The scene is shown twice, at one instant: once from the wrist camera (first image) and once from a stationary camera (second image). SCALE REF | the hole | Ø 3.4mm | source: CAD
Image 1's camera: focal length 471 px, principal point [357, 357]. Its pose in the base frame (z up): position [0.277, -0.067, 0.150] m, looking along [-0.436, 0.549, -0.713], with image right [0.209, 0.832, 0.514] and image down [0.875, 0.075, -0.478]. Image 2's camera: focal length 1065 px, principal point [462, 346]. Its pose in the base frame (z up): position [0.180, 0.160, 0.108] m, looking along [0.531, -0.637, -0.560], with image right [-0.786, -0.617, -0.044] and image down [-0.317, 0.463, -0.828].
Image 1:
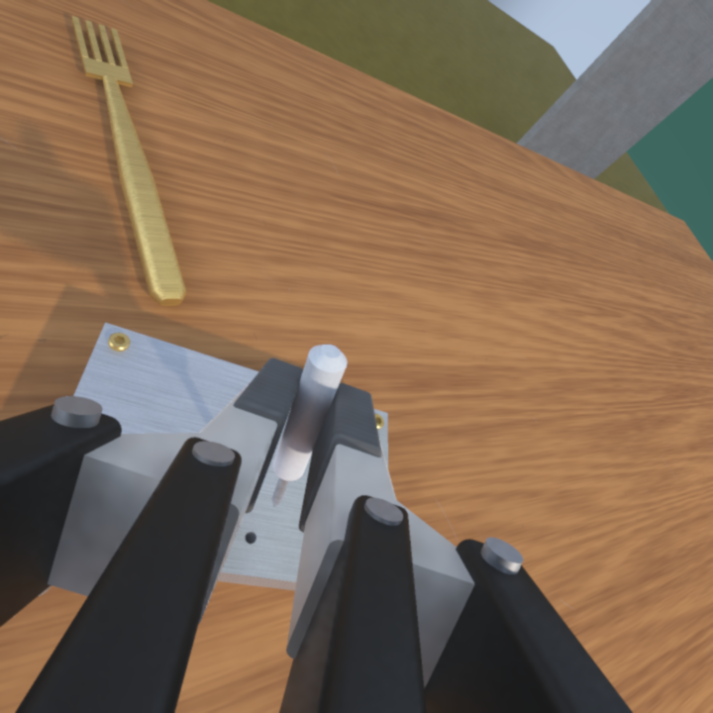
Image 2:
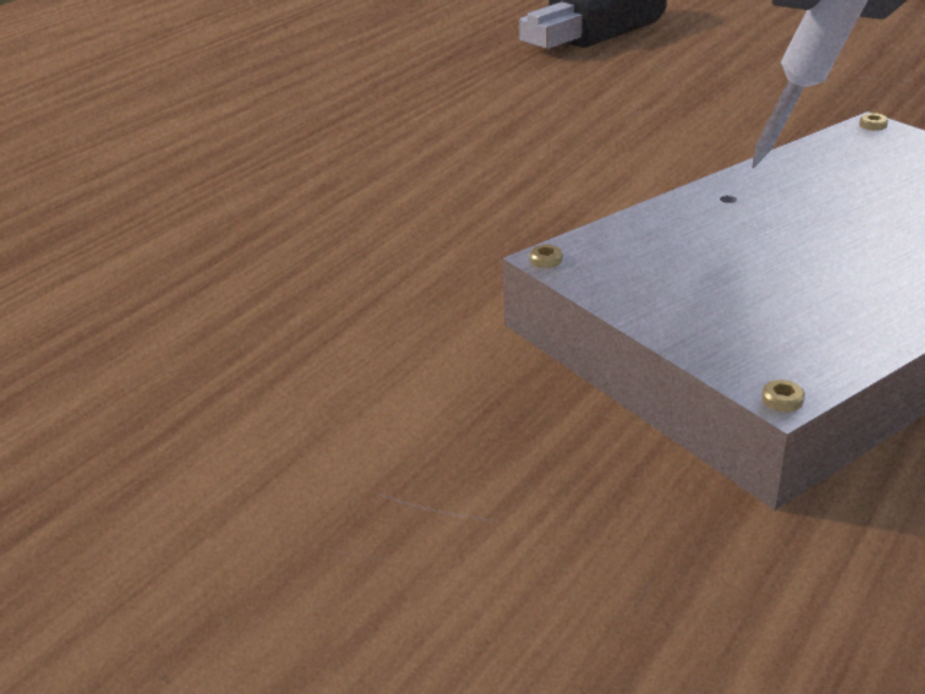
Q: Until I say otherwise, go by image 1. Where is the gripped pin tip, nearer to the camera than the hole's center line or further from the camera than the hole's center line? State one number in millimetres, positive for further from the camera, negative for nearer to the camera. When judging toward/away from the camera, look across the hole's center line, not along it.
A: 6
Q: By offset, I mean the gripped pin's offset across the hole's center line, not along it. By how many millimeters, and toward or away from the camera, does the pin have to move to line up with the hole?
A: 6 mm toward the camera.
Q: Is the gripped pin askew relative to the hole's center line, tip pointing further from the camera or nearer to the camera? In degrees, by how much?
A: 1 degree further
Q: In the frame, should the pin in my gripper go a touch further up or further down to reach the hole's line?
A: down
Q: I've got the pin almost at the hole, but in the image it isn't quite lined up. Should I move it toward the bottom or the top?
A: bottom
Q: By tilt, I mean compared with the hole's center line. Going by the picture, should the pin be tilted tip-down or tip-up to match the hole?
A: tip-up
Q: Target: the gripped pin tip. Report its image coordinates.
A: [274, 507]
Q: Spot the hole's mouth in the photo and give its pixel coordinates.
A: [250, 537]
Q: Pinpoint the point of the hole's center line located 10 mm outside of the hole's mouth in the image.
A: [263, 530]
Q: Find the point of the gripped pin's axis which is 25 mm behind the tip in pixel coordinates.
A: [293, 454]
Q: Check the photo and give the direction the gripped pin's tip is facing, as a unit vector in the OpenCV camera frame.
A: [-0.30, 0.72, 0.63]
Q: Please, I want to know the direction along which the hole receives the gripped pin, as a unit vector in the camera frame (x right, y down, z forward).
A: [-0.51, 0.48, 0.71]
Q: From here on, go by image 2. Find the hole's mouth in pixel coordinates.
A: [728, 199]
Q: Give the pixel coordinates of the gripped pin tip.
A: [752, 168]
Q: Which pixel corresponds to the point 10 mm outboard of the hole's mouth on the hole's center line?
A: [733, 151]
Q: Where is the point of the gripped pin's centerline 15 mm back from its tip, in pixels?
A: [791, 94]
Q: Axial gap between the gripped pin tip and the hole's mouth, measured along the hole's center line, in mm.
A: 10 mm
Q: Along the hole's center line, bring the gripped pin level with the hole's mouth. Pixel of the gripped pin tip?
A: [747, 215]
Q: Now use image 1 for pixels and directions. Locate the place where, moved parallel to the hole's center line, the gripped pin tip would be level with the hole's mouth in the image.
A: [261, 515]
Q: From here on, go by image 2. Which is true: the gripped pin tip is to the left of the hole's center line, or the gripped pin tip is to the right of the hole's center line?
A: right
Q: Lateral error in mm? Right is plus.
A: 4 mm
